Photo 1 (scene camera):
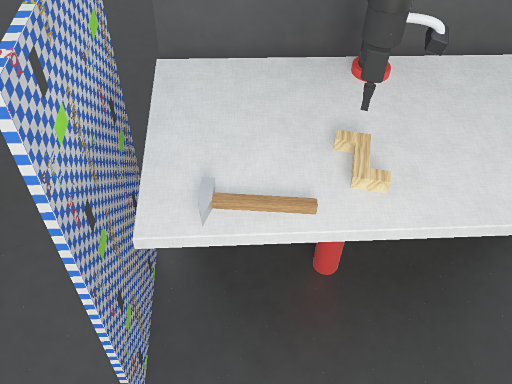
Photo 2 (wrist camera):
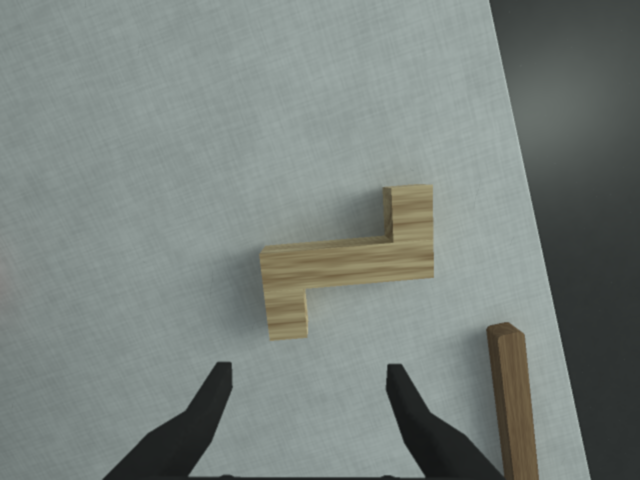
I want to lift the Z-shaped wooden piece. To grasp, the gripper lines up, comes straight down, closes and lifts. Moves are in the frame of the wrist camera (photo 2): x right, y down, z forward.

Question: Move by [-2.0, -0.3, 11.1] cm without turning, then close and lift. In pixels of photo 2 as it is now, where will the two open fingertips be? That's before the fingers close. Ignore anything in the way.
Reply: [246, 308] and [329, 309]

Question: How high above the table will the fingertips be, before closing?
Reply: 2.6 cm

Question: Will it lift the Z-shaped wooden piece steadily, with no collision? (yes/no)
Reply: yes

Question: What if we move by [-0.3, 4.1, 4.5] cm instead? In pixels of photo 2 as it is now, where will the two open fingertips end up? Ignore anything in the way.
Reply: [248, 417] and [362, 418]

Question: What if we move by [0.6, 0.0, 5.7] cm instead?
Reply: [269, 333] and [375, 335]

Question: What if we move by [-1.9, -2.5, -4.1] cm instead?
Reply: [120, 346] and [349, 349]

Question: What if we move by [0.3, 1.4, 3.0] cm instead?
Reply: [254, 377] and [378, 378]

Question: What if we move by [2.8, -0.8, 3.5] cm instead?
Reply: [306, 331] and [427, 332]

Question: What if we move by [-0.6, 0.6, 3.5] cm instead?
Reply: [239, 358] and [360, 359]
